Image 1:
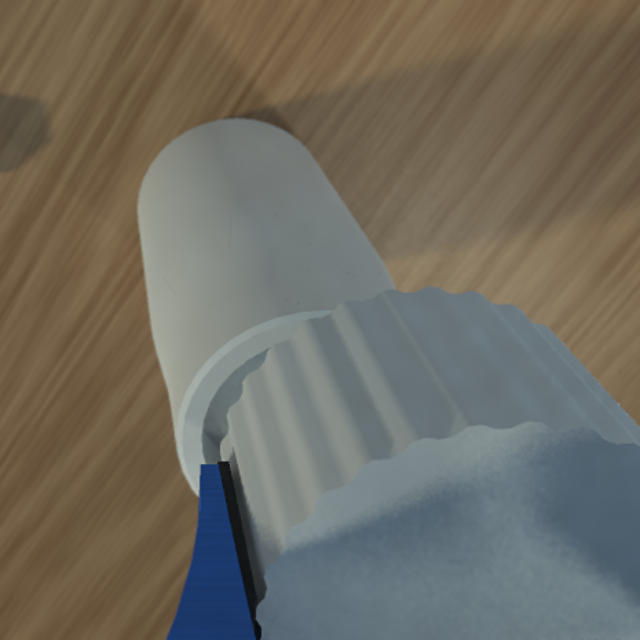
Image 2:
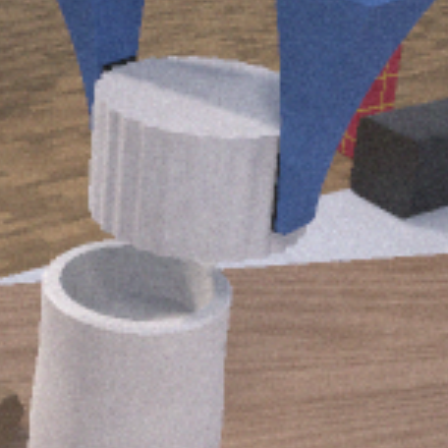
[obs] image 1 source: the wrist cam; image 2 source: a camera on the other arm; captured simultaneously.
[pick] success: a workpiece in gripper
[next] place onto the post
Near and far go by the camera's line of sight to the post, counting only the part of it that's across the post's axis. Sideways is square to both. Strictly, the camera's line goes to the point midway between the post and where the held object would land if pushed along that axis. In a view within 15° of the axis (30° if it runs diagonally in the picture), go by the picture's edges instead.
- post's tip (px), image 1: (316, 436)
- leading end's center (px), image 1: (404, 451)
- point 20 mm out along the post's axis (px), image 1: (348, 523)
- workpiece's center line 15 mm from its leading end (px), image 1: (443, 527)
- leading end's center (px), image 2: (198, 210)
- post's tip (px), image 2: (137, 281)
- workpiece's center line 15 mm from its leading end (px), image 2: (204, 151)
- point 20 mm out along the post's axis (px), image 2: (143, 205)
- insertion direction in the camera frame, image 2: [-0.03, 0.87, 0.49]
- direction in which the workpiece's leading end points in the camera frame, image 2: [-0.03, 0.87, 0.49]
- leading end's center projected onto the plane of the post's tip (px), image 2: (191, 279)
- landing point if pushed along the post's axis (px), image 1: (368, 377)
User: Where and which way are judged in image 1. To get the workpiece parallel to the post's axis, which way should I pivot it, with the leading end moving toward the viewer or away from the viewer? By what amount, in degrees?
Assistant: 0°
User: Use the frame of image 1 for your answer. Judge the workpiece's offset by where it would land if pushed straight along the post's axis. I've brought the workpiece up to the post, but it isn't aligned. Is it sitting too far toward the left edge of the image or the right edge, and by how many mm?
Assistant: The right edge, 11.3 mm
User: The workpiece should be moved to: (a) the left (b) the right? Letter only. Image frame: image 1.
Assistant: a
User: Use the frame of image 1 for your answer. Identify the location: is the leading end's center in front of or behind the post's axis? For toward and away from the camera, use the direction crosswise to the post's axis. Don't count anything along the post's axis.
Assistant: in front
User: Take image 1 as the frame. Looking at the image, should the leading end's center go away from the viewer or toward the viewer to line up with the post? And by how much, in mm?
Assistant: 7.1 mm away
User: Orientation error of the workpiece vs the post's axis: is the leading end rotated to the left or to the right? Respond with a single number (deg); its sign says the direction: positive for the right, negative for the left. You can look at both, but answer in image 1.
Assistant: 0
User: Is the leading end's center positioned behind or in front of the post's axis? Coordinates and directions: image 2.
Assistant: behind
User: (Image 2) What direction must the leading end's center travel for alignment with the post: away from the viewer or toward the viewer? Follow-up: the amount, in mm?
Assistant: 3.5 mm toward
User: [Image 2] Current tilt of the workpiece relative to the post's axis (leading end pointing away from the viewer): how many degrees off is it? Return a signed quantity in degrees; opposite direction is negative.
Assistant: 0
